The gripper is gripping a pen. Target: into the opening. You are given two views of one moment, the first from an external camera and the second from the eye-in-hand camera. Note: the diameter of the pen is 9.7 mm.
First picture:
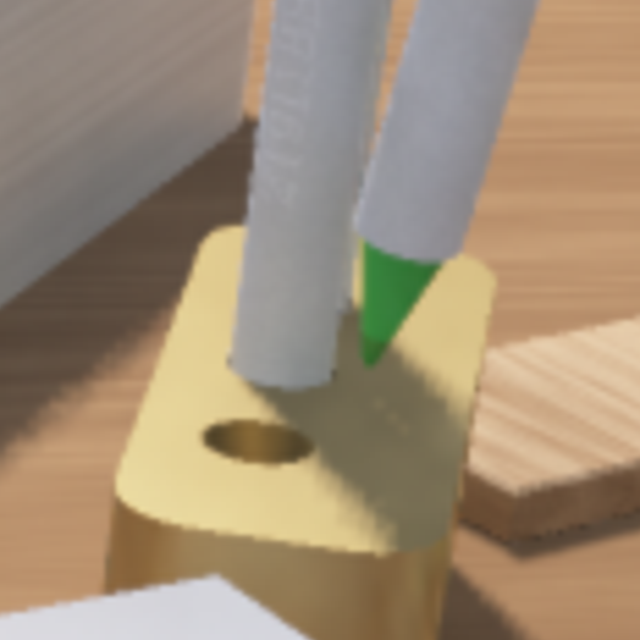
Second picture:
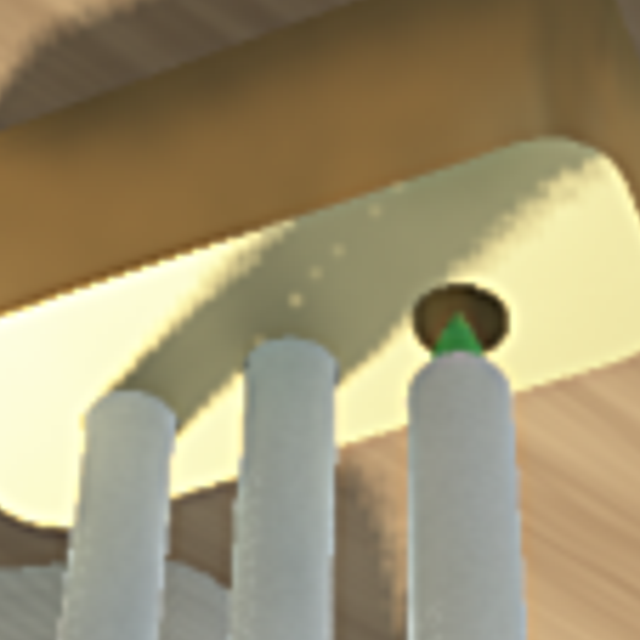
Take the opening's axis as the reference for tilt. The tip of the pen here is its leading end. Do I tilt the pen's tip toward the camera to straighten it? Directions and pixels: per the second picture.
Yes.
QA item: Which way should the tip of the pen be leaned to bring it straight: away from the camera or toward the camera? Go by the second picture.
The tip should be leaned 9° toward the camera.
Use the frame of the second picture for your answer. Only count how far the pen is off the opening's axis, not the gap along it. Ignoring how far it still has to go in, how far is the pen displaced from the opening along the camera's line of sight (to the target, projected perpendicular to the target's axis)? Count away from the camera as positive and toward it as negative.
-9.5 mm
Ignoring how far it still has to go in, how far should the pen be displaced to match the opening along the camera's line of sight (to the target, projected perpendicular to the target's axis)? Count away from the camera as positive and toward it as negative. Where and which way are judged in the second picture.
+9.5 mm
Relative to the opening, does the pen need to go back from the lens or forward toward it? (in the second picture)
Back from the lens, 9.5 mm.
